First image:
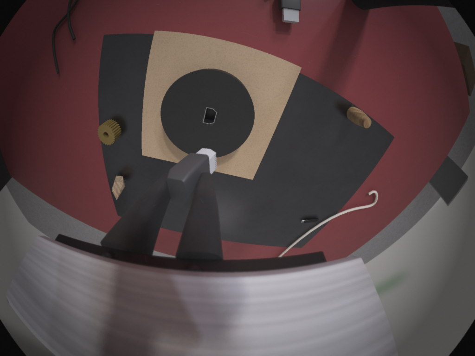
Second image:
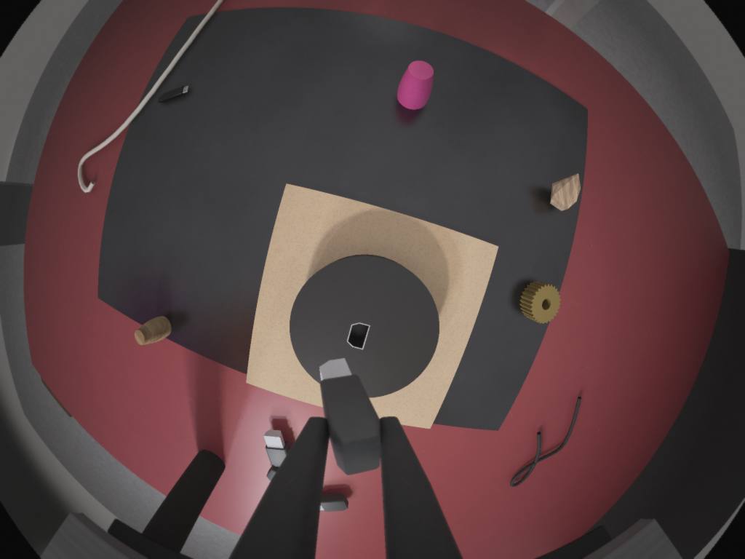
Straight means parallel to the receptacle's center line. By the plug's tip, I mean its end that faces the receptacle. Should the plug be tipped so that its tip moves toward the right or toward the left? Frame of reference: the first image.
Its tip should move toward the left.

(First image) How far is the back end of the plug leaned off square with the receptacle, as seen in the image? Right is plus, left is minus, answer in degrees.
-18°

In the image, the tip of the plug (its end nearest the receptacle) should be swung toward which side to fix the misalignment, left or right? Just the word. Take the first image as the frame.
left

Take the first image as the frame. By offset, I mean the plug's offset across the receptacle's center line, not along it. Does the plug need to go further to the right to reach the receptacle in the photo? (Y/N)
N

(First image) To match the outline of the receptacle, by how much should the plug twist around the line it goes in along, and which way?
Clockwise, 17°.

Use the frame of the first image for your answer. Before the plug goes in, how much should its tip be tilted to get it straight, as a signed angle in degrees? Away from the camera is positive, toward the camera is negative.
-2°

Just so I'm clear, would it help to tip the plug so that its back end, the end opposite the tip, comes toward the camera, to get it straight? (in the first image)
No

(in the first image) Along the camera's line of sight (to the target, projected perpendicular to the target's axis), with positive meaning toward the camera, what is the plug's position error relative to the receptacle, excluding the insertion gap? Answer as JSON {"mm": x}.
{"mm": -6.0}
